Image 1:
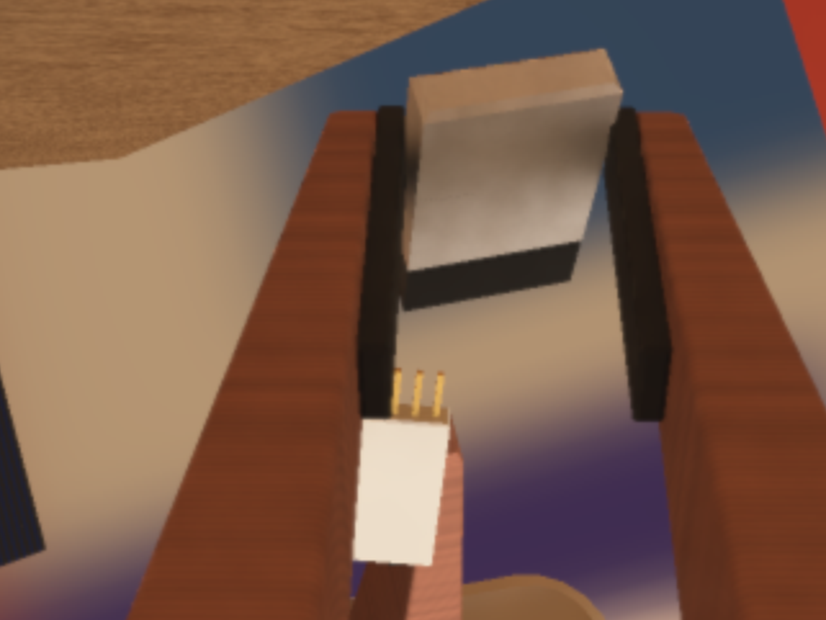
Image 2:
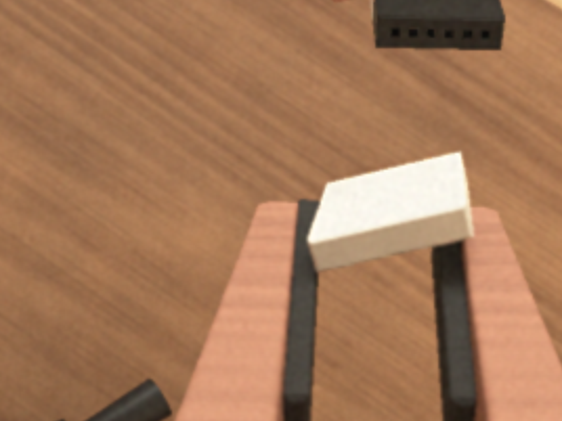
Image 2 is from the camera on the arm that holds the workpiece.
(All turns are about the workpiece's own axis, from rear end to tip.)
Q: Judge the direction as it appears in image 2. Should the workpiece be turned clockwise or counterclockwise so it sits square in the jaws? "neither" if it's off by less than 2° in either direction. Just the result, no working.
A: Clockwise

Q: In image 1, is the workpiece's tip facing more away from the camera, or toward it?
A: Toward

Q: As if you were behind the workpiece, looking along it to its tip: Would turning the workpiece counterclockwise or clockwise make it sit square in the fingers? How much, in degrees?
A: Clockwise, 16°

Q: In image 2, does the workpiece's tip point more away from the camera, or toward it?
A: Away

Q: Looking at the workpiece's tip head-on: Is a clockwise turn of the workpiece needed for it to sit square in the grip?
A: No
